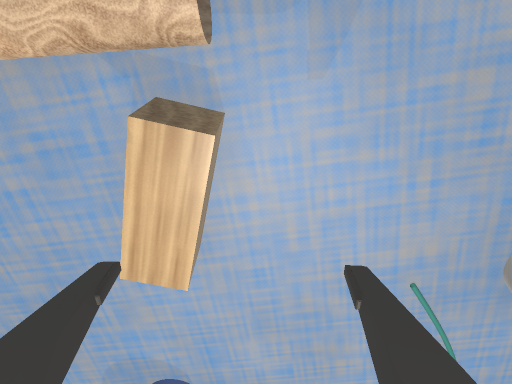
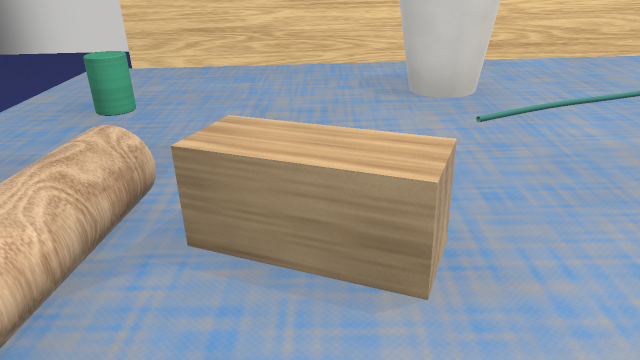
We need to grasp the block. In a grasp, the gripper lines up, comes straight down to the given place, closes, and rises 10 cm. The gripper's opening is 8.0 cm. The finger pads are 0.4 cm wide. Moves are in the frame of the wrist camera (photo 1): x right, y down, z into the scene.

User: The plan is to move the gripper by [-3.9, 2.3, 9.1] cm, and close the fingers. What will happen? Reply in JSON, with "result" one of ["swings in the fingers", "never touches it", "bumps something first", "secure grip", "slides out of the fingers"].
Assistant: {"result": "slides out of the fingers"}

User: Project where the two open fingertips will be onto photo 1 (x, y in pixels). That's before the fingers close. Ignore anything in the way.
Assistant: [118, 270] and [244, 272]

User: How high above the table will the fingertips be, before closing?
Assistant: 2.9 cm
